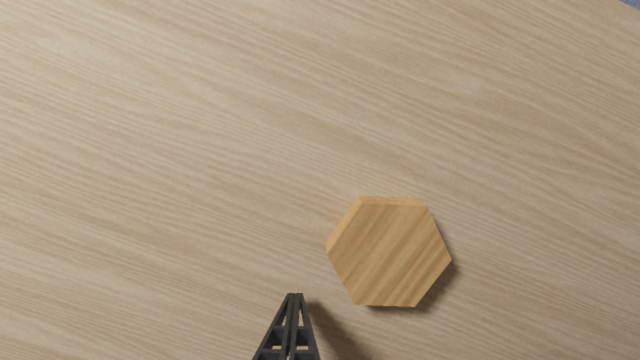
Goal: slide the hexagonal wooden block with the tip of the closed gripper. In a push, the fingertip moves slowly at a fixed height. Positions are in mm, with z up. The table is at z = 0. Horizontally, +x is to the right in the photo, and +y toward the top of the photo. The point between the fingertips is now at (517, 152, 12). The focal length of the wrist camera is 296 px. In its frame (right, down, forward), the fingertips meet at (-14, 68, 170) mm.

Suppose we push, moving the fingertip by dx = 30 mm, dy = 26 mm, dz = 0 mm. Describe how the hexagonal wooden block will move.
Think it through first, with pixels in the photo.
The push goes from (295, 297) to (347, 256).
In the photo, it goes mostly right.
The center of mass is at (386, 250).
The push's line passes above the center of mass.
Pushing right, above the center of mass, turns it clockwise.
Answer: It slides, and turns clockwise by about 10° (seen from above).
